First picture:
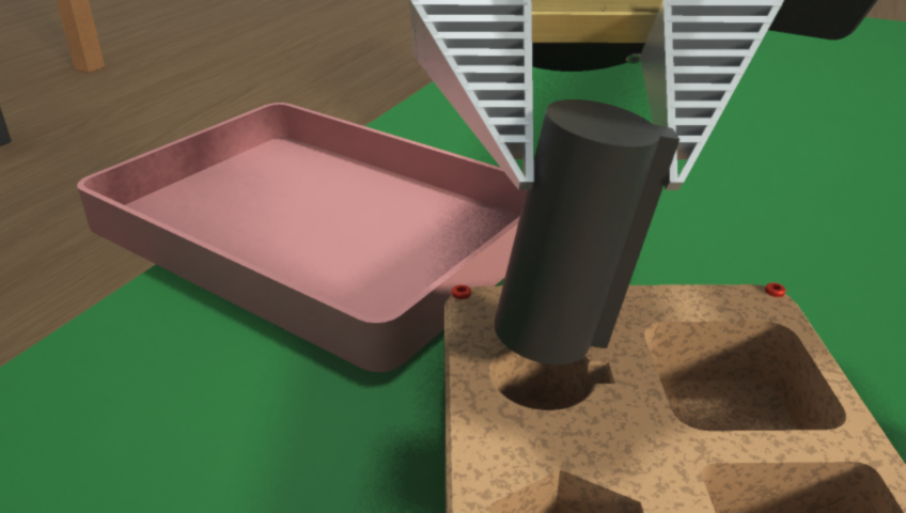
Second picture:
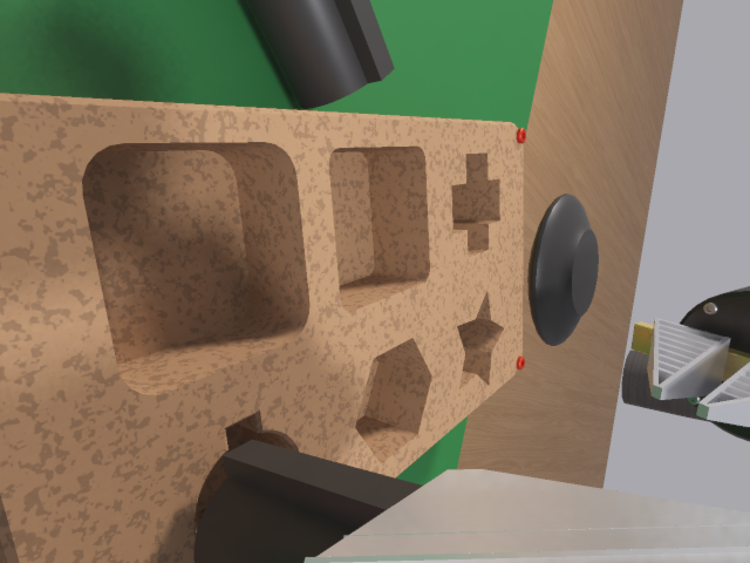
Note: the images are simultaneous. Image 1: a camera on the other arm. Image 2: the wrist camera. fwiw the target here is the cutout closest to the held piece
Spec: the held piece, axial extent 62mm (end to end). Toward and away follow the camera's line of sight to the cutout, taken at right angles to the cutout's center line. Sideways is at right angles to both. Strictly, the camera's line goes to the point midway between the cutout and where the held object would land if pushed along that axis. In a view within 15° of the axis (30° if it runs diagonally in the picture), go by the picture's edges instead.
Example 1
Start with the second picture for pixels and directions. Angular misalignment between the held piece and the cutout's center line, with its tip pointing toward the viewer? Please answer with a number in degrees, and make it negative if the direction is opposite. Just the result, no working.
-8

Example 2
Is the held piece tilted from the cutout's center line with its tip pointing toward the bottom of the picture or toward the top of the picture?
down

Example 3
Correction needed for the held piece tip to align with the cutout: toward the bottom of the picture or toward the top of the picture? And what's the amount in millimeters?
up, 5.1 mm

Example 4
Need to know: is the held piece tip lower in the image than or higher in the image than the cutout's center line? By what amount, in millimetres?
lower, 5.1 mm

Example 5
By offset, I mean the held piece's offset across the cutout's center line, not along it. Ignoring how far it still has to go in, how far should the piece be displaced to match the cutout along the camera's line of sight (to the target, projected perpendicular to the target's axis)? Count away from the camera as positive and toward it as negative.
+3.5 mm

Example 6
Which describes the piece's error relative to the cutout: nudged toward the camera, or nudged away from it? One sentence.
It's nudged toward the camera.
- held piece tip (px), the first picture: (541, 332)
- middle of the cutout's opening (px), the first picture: (542, 372)
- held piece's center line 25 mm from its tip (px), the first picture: (564, 256)
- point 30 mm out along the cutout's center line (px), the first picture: (550, 282)
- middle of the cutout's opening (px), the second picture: (253, 495)
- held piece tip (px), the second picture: (256, 528)
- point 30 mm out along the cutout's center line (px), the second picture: (351, 555)
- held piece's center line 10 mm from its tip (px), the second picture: (286, 543)
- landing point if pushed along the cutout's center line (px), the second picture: (230, 511)
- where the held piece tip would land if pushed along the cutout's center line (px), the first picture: (539, 358)
